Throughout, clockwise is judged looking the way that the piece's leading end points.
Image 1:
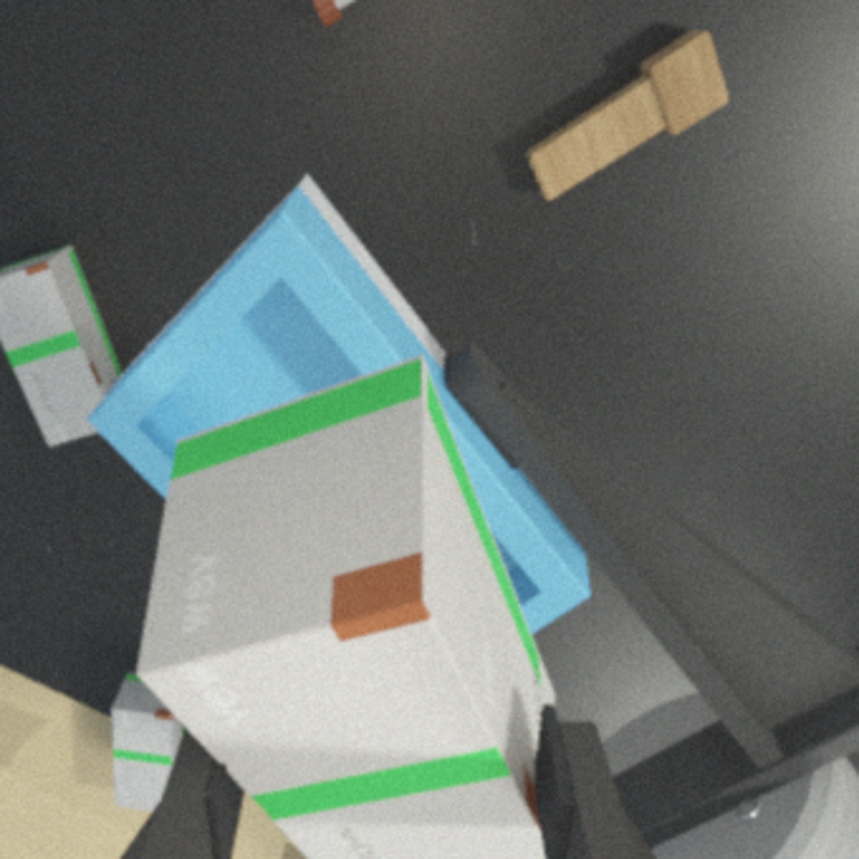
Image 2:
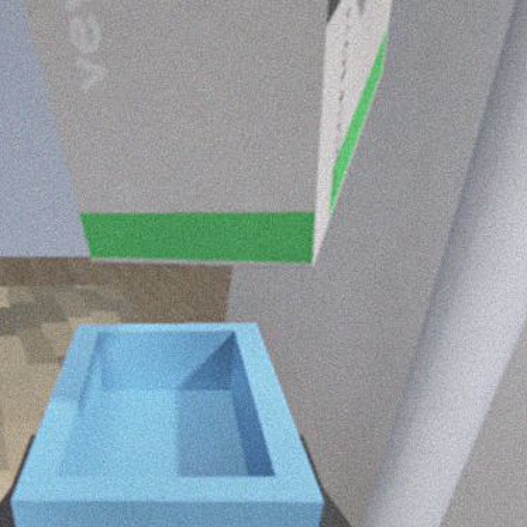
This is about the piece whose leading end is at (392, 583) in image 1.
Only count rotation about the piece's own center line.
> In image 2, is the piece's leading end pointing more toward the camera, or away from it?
away

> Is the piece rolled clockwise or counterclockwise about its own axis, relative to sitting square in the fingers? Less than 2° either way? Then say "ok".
counterclockwise

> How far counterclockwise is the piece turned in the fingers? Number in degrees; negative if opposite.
21
